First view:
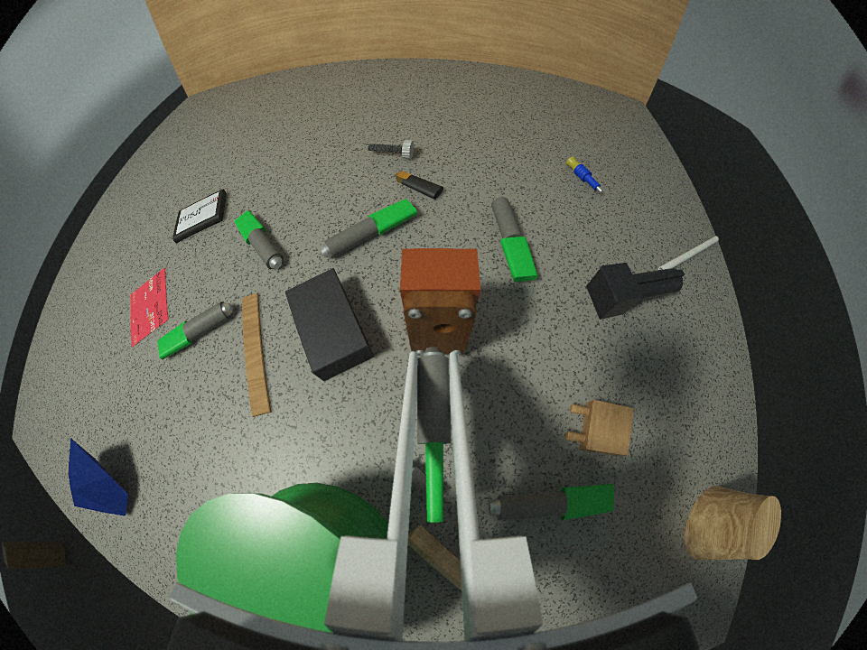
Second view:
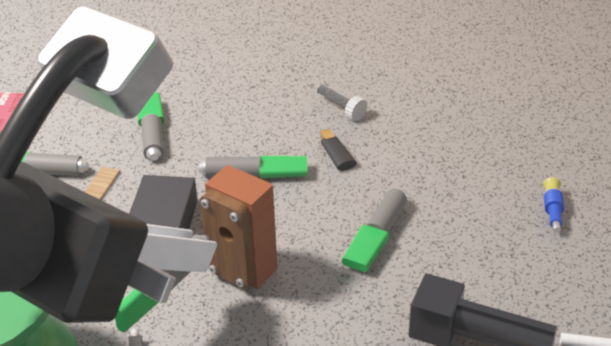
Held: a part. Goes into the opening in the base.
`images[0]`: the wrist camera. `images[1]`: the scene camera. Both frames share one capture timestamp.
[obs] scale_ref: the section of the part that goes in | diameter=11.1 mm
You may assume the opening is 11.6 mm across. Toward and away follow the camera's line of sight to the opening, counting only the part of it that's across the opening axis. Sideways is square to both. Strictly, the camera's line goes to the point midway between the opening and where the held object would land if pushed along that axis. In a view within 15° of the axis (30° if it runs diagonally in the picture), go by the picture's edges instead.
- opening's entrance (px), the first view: (444, 328)
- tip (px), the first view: (433, 349)
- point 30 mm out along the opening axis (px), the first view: (445, 386)
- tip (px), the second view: (207, 239)
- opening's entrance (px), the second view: (226, 234)
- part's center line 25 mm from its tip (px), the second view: (181, 263)
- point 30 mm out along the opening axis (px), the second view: (195, 262)
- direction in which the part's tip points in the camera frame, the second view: [0.55, -0.52, 0.65]
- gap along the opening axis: 12 mm
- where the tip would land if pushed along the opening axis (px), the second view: (218, 229)
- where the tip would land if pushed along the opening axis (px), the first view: (433, 327)
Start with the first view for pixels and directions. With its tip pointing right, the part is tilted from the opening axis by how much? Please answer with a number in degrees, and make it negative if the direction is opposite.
-1
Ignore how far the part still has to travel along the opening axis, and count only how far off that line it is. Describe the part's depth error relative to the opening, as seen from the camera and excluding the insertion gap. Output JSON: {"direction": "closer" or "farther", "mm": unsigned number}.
{"direction": "closer", "mm": 1}
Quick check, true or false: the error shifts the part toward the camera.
True
